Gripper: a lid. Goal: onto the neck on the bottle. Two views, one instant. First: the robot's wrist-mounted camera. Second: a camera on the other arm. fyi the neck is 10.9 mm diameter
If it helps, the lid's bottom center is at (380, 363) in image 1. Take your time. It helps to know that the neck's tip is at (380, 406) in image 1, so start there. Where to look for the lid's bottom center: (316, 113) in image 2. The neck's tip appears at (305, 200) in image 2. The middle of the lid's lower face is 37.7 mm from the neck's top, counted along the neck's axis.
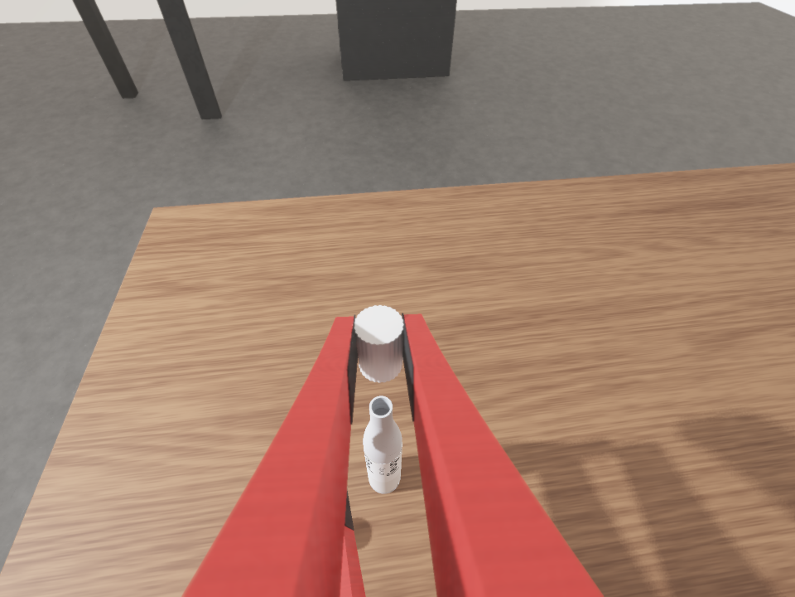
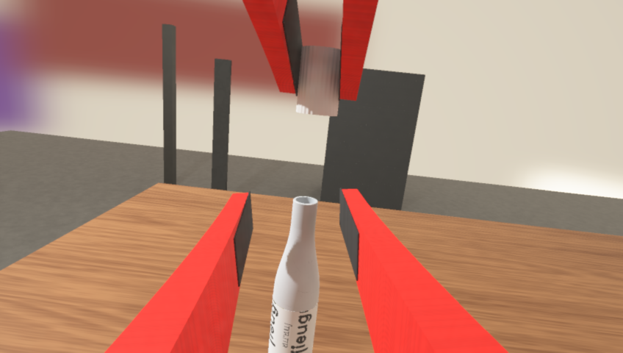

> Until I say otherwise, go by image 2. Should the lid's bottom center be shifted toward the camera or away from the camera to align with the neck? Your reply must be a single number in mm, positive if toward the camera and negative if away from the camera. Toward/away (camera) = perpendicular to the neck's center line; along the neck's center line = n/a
0.7

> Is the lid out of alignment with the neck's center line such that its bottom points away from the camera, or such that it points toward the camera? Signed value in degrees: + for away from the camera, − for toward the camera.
-2

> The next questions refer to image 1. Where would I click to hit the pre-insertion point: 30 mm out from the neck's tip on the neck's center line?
(379, 374)

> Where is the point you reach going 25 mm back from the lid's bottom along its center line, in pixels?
(378, 324)

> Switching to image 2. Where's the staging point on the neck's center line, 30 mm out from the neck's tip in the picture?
(312, 132)

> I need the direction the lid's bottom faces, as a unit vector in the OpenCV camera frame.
[-0.10, 0.97, 0.23]

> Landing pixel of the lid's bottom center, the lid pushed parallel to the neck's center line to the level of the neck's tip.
(307, 199)

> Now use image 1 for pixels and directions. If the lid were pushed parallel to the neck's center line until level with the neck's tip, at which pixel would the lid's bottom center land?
(382, 404)

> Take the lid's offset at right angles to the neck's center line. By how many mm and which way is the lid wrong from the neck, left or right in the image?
0.8 mm right

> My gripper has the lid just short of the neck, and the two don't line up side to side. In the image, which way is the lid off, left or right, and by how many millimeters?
Right, 0.8 mm
